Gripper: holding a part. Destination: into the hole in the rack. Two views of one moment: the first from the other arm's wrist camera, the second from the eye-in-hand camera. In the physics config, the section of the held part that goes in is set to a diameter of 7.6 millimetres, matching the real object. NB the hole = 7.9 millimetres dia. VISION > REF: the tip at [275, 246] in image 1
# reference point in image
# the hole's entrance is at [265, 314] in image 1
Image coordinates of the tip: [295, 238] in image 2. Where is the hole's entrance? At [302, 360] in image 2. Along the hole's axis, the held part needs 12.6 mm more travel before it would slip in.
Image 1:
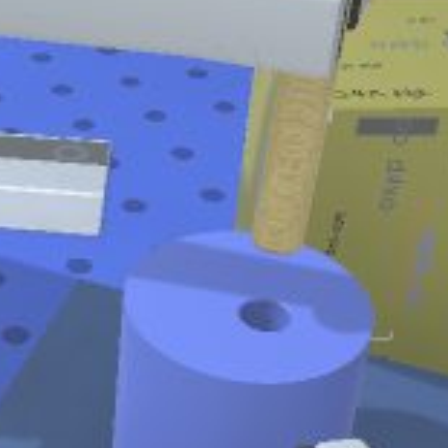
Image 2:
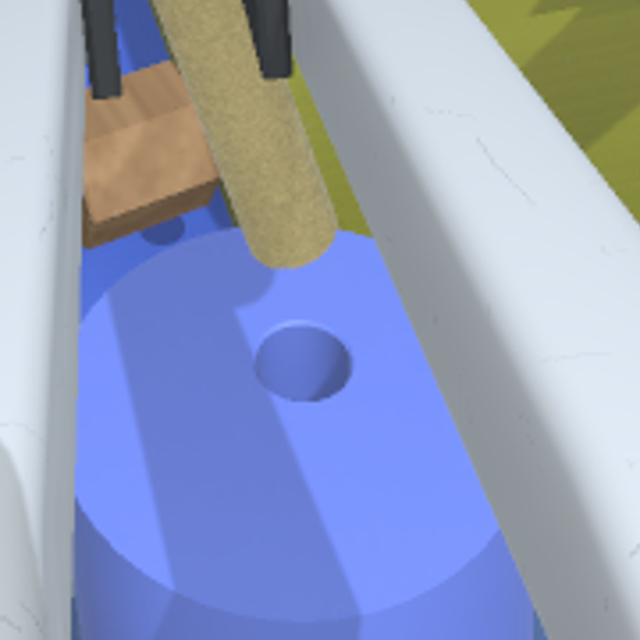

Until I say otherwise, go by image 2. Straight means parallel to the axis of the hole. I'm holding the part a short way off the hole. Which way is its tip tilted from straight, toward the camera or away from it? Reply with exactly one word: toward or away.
away
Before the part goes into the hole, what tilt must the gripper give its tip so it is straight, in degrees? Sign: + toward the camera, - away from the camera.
+2°
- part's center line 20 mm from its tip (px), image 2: [222, 44]
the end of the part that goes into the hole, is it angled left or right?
right
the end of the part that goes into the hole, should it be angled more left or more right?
left
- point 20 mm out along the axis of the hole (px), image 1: [282, 203]
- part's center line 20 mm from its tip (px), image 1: [301, 116]
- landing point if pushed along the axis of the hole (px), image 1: [265, 314]
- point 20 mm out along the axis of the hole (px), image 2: [289, 163]
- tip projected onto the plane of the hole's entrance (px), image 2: [303, 360]
